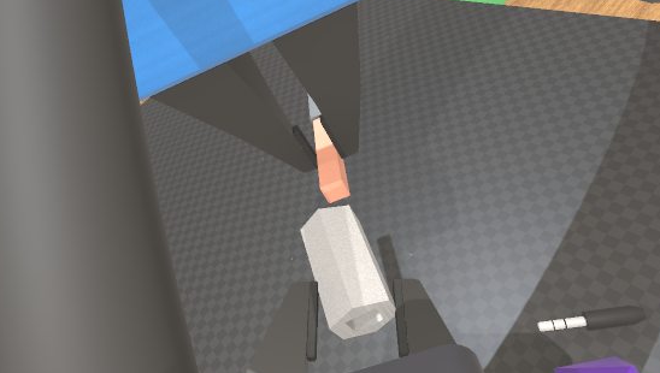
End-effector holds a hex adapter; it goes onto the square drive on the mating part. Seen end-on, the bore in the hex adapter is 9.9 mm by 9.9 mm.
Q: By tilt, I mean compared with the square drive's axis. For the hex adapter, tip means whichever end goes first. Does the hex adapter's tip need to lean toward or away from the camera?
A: It needs to lean away from the camera.
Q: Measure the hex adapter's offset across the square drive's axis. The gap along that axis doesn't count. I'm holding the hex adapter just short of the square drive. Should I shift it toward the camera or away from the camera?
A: I should shift it away from the camera.
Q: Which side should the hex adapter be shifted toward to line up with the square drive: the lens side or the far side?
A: the far side
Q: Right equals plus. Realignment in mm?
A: 3.5 mm
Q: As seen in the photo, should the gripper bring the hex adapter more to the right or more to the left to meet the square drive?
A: It should bring it more to the right.
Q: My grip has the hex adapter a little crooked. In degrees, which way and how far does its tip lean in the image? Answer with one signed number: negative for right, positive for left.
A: 10°
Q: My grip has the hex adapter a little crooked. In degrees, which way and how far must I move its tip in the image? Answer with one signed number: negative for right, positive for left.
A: -10°
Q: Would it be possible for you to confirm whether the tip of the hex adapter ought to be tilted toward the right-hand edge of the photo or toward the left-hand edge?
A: It ought to be tilted toward the right-hand edge.
